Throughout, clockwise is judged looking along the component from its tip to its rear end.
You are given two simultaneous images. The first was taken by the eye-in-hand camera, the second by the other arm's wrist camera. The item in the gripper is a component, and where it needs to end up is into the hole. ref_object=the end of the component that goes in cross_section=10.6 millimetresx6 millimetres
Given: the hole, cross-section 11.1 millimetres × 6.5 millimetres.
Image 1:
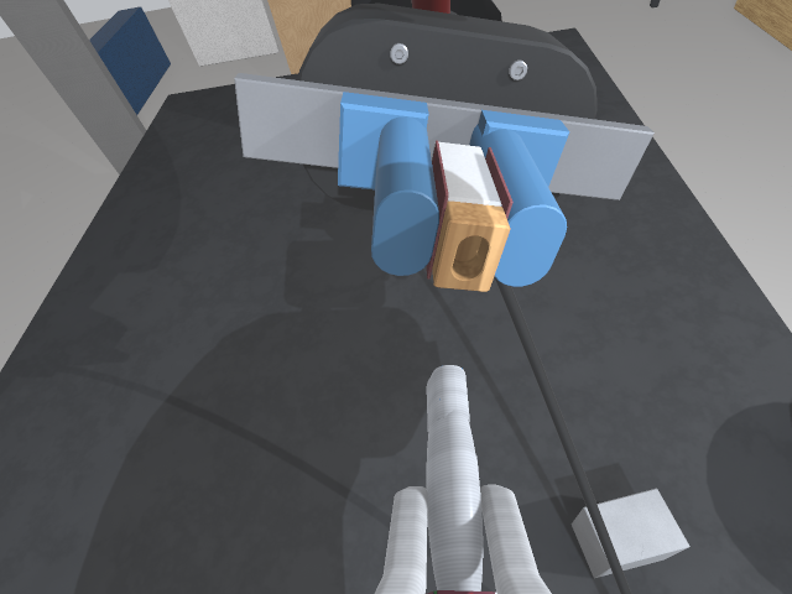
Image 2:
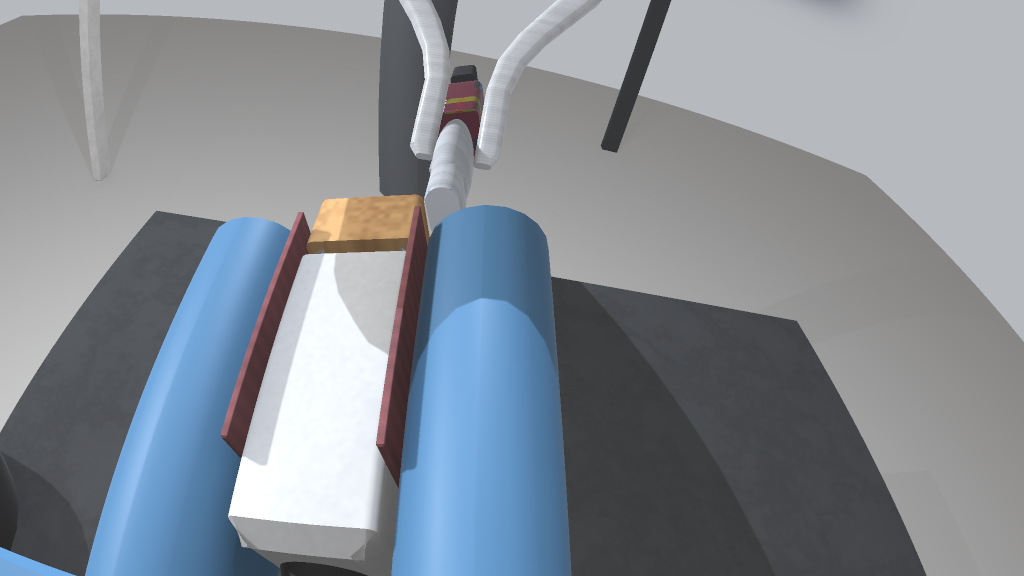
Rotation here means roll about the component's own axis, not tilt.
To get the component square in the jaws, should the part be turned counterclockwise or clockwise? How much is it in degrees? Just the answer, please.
Clockwise, 17°
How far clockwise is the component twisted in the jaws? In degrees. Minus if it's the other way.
-17
